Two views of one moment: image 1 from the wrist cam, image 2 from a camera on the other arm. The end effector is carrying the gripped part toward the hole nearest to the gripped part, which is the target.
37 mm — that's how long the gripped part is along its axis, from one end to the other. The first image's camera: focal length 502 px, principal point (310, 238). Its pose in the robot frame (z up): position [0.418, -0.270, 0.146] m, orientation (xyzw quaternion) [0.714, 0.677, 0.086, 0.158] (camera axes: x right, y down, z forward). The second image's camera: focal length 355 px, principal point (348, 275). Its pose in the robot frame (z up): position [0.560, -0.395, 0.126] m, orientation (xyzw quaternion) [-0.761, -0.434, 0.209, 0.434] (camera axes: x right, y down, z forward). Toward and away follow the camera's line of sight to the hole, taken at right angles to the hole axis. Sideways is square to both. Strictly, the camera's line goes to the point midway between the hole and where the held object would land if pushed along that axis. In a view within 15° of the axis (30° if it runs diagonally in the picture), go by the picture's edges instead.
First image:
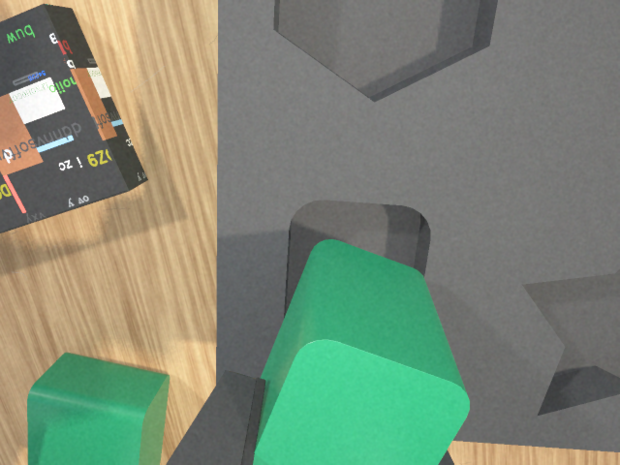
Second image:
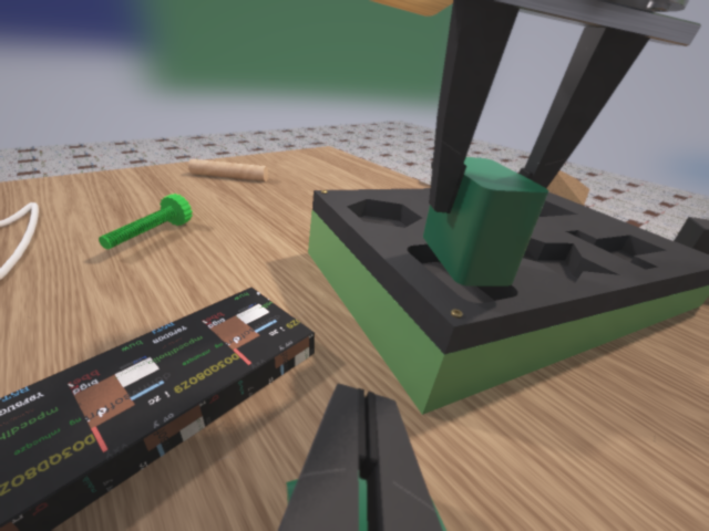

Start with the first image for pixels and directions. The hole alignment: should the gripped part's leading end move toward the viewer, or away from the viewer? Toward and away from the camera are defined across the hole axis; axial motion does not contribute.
toward
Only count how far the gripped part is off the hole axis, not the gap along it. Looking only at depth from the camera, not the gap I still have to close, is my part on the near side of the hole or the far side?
It's on the far side.
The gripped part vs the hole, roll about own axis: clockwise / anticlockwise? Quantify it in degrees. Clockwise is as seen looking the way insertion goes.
clockwise, 16°
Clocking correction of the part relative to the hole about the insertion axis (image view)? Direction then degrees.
CCW 16 deg
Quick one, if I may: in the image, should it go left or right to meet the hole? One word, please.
right
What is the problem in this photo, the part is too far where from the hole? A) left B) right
A
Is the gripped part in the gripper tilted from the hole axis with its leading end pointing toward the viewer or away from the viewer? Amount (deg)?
0°
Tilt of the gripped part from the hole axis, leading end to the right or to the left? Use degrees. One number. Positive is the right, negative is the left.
2
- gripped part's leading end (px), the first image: (334, 345)
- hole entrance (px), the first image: (351, 311)
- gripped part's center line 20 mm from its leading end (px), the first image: (333, 407)
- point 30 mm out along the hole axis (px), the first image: (361, 395)
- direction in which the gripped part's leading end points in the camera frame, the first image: [0.06, -0.34, 0.94]
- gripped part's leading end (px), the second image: (463, 257)
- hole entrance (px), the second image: (458, 268)
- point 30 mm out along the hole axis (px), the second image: (478, 206)
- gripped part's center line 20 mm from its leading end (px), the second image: (476, 213)
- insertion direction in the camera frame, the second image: [-0.12, 0.85, 0.51]
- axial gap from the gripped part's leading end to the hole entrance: 8.6 mm
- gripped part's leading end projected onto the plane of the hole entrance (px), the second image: (457, 273)
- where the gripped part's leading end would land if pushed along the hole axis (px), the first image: (333, 325)
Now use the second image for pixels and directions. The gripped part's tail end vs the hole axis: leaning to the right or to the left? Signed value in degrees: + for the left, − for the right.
1
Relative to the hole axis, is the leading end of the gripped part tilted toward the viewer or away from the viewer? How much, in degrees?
away, 2°
